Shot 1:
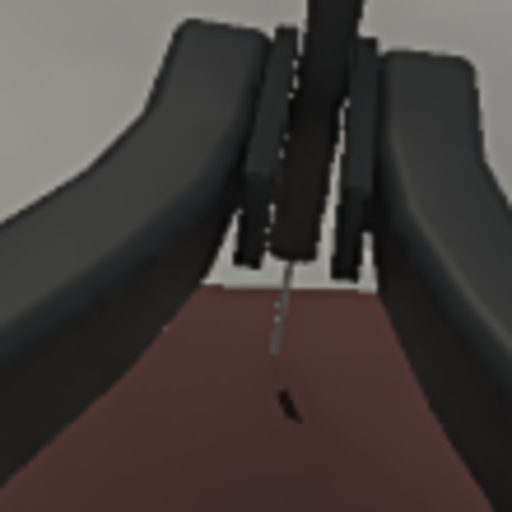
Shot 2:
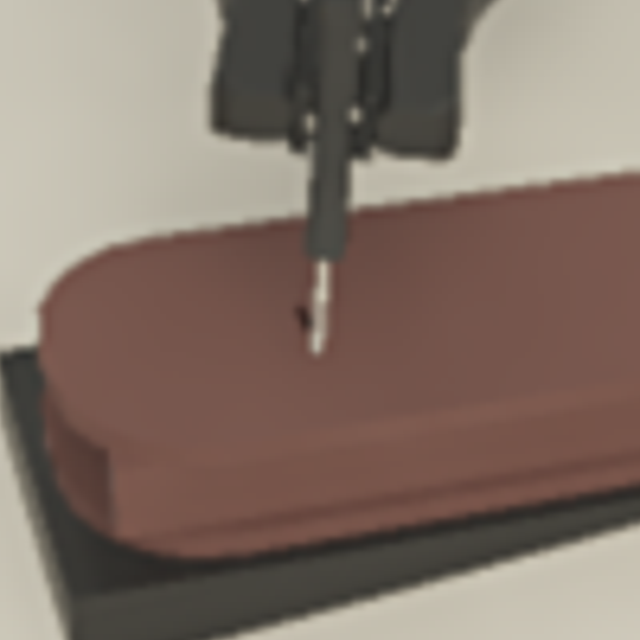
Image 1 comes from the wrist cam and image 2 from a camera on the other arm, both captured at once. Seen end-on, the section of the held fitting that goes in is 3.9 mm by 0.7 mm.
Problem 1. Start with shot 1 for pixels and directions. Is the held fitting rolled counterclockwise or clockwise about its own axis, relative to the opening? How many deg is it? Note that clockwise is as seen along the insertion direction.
Can't tell exactly from this view: somewhere between 47 deg clockwise and 6 deg clockwise. A closer look or another angle would help.

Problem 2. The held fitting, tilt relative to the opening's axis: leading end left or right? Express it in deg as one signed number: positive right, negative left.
2

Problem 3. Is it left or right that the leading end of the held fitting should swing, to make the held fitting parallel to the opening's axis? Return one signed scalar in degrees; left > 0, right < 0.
2

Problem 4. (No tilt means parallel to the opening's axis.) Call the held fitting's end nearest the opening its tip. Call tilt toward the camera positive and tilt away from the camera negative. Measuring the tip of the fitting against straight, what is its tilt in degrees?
-5°

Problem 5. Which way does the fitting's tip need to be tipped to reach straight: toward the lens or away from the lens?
Toward the lens, by 5°.

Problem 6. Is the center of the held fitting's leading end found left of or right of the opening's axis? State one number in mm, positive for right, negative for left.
-2

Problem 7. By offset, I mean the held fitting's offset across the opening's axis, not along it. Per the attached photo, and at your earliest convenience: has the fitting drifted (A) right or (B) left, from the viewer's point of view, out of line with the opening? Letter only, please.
B

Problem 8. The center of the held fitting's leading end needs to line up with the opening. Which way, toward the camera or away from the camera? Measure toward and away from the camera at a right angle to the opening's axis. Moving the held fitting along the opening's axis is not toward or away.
Toward
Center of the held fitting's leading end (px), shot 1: (276, 341)
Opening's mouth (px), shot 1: (287, 405)
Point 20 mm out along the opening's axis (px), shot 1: (337, 195)
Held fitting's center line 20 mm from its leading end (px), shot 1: (311, 142)
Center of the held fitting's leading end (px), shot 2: (318, 343)
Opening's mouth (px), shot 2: (304, 317)
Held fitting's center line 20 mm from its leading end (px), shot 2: (332, 154)
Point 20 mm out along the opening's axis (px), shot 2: (307, 141)
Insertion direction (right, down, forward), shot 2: [-0.09, 0.83, 0.54]
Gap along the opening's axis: 2 mm
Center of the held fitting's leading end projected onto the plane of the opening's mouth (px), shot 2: (317, 357)
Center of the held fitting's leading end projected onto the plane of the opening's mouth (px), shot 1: (272, 356)
